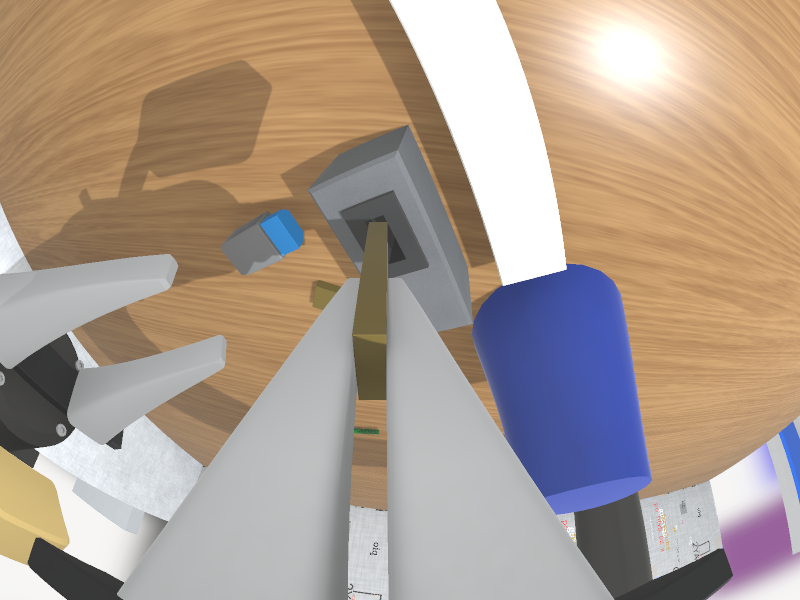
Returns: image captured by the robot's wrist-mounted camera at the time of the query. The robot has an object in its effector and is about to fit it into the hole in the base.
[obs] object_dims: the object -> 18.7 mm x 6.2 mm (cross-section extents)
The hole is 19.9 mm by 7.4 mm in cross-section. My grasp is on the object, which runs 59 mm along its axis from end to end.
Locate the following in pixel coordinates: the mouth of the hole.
[386, 240]

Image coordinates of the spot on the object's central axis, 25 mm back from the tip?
[376, 283]

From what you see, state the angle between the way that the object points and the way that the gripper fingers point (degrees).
0°

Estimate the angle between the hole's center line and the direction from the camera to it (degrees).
33°

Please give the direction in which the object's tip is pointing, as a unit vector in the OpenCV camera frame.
[-0.03, -0.55, 0.83]

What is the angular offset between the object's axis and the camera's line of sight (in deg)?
24°

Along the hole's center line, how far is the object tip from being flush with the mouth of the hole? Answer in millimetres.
5 mm

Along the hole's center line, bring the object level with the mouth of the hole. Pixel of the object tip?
[380, 239]

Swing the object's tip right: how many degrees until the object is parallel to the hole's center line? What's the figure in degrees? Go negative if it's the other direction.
5

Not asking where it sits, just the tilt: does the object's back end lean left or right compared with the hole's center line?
Right

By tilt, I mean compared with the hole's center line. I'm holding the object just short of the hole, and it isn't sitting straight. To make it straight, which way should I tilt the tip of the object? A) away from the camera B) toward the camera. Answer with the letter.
B

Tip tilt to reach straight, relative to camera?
11° toward the camera.

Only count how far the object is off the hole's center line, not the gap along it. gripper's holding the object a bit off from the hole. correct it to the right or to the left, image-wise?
to the right

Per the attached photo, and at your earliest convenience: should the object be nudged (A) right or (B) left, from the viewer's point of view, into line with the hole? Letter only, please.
A

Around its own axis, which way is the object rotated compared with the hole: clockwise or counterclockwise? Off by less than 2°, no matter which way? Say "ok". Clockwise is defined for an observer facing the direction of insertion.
Clockwise
